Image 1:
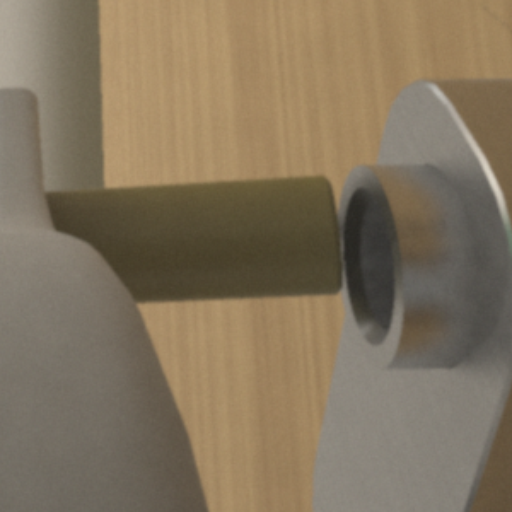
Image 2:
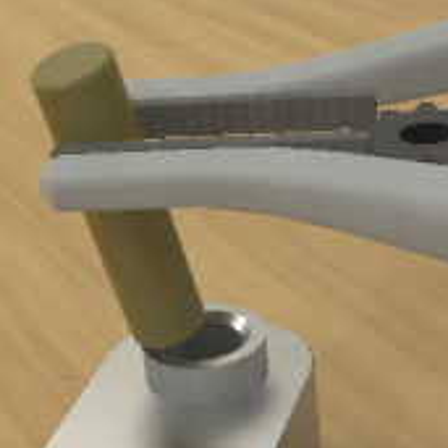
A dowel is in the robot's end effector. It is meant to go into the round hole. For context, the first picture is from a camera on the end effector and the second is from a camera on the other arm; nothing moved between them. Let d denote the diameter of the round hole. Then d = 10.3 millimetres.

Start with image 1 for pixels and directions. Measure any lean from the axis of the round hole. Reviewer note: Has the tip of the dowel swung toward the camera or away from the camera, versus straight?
The tip has swung 12° toward the camera.
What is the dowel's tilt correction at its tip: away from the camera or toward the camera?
The tip needs 12° away from the camera.
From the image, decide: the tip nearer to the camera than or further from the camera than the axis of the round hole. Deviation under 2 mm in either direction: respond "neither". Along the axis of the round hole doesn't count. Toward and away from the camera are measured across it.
Further
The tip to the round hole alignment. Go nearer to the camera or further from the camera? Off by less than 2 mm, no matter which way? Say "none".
Nearer
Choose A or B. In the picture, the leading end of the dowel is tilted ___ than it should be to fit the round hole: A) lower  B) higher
B
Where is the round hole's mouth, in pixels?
(367, 265)
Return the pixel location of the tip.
(335, 233)
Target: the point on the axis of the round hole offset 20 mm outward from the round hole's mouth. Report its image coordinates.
(126, 268)
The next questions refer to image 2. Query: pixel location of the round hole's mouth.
(202, 334)
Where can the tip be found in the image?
(169, 325)
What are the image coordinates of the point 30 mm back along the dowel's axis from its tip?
(95, 130)
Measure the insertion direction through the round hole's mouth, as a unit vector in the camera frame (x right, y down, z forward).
[0.12, 0.85, 0.51]
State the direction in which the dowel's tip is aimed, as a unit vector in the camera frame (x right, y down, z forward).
[0.29, 0.76, 0.59]
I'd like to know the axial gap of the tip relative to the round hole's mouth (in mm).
1.4 mm
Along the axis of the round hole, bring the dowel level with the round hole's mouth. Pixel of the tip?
(170, 334)
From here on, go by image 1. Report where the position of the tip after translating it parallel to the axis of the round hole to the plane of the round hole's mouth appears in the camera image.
(351, 233)
